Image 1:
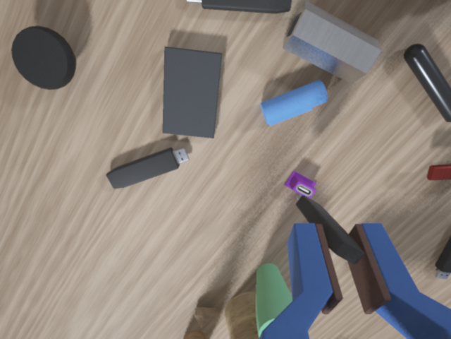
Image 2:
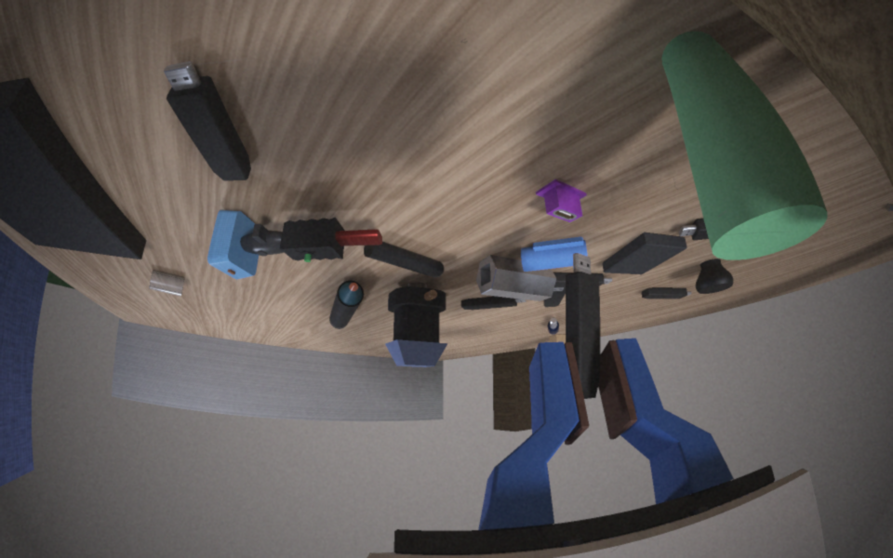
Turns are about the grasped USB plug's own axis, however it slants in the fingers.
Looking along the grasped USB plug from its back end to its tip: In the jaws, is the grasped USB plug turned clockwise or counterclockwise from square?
clockwise
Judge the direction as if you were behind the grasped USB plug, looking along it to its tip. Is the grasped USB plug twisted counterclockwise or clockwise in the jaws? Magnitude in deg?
clockwise, 31°
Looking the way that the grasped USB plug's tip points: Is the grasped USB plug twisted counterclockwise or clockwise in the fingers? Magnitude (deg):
clockwise, 31°
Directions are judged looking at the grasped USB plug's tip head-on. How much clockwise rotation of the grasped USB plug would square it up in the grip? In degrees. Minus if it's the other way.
+31
